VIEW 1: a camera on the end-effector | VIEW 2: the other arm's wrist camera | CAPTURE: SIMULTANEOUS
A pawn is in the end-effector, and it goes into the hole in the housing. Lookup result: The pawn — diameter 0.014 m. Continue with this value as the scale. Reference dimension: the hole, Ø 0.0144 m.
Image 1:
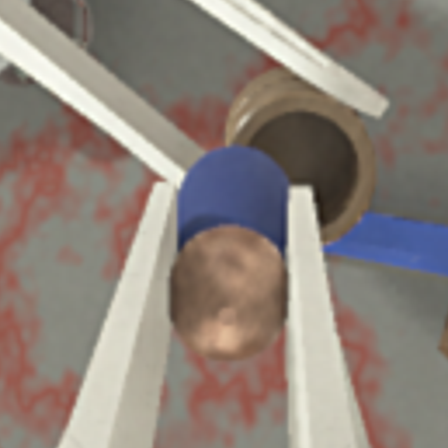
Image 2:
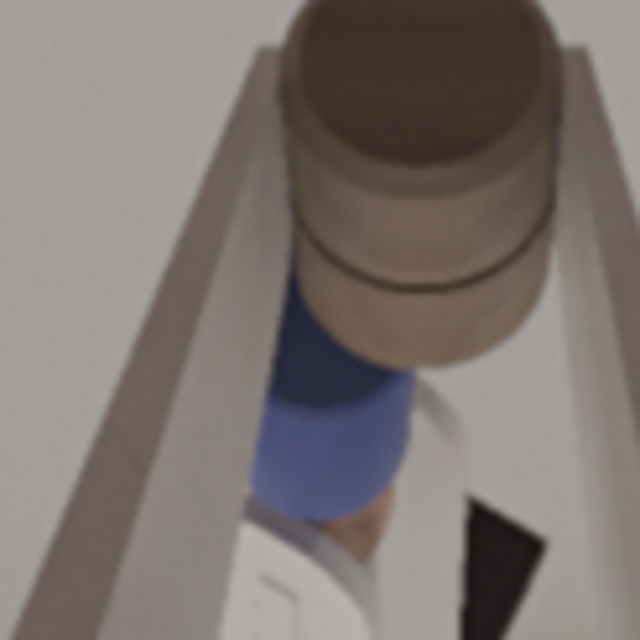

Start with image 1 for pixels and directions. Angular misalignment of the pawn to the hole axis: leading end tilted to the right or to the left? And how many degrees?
1 deg right

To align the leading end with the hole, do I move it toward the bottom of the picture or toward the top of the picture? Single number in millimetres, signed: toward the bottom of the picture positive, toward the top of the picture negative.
-4

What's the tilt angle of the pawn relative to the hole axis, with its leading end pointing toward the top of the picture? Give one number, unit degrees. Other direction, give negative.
3

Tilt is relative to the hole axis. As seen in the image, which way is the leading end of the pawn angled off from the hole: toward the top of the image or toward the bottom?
top

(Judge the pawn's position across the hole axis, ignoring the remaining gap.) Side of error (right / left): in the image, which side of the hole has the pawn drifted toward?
Left

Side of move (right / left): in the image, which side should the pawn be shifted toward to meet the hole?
Right

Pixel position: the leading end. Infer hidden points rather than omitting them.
[235, 203]

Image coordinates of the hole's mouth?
[300, 171]

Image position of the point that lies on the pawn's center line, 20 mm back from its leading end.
[231, 259]

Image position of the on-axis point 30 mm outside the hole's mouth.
[313, 236]

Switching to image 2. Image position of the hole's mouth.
[424, 245]

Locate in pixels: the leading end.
[322, 316]

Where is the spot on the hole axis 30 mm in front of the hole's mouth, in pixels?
[427, 433]

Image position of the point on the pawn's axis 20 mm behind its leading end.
[318, 440]

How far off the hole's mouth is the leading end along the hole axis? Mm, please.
1 mm

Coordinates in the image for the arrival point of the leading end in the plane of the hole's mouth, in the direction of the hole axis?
[322, 312]

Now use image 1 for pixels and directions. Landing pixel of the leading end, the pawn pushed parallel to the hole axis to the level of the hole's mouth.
[235, 202]

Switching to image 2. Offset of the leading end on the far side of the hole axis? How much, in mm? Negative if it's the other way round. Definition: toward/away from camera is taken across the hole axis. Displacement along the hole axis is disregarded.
-4

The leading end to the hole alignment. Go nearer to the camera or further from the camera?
further
